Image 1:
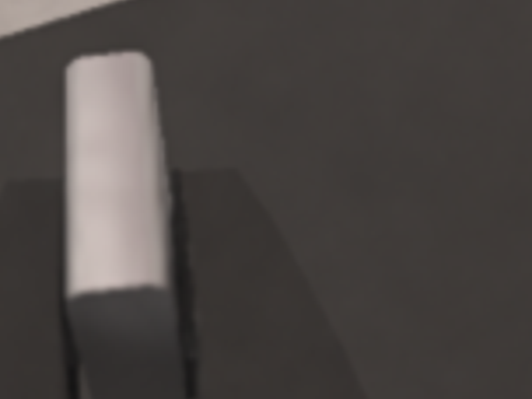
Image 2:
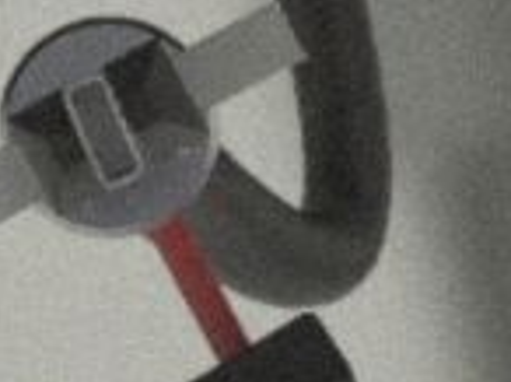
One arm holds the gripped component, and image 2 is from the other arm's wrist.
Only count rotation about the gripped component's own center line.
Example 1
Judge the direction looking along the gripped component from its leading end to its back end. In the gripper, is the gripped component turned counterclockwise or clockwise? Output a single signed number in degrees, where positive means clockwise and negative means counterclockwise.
5
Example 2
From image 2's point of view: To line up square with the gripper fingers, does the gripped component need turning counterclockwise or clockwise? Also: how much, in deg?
5° counterclockwise
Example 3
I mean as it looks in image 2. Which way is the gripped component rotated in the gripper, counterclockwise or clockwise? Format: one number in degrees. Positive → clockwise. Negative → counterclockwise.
5
